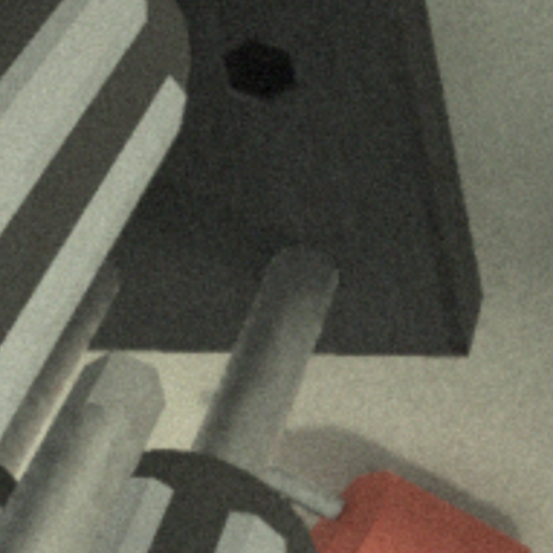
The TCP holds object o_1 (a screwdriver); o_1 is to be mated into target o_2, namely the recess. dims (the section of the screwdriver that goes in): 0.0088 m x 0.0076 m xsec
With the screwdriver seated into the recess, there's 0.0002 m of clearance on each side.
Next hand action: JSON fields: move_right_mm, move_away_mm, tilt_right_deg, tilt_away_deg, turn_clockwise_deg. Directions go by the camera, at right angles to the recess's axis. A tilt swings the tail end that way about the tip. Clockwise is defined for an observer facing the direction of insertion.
{"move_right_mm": -2.8, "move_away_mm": -3.8, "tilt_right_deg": 0, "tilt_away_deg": 0, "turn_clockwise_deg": 0}
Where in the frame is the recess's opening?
(257, 72)
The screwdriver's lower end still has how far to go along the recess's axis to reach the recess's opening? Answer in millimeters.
65 mm
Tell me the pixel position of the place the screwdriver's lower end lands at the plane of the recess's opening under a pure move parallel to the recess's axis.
(266, 104)
